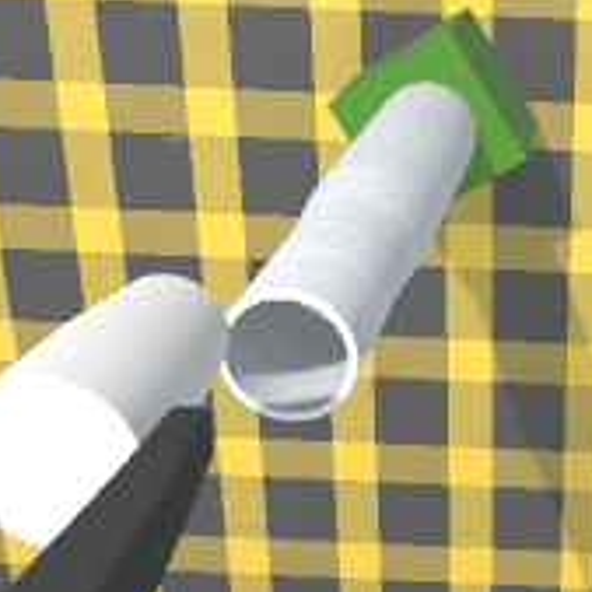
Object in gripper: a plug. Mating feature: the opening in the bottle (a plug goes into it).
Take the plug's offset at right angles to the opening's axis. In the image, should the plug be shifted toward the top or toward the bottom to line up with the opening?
Toward the bottom

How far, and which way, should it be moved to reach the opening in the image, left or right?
8.2 mm right

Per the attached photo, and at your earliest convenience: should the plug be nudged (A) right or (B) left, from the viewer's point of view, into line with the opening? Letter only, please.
A
